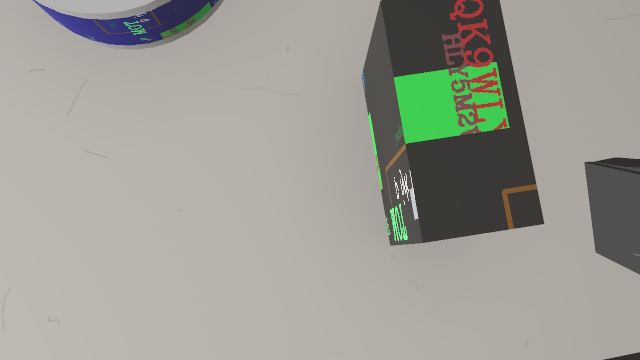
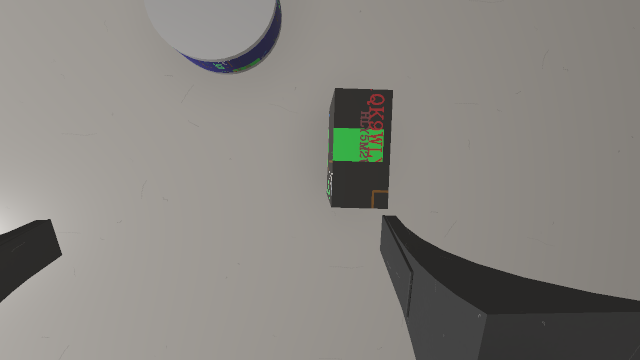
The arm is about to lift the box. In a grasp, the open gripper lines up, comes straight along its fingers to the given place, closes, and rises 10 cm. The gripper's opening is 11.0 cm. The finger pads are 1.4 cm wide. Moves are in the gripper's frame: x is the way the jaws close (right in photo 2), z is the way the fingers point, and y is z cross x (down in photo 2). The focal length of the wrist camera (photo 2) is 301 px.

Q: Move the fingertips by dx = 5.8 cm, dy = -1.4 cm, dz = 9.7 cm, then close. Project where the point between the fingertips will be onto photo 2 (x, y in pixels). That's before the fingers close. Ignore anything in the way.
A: (355, 138)

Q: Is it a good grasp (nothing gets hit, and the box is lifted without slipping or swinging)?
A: Yes.
